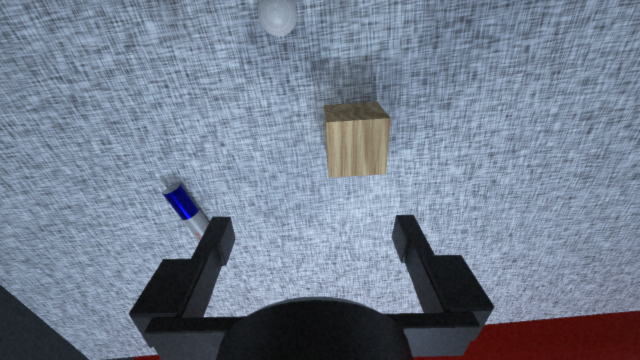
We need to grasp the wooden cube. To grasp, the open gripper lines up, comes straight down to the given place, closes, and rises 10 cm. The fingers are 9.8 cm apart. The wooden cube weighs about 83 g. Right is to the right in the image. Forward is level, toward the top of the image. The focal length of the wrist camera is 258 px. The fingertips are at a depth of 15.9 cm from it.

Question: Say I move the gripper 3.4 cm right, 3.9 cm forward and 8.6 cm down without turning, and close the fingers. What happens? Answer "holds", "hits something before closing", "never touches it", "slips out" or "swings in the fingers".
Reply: holds
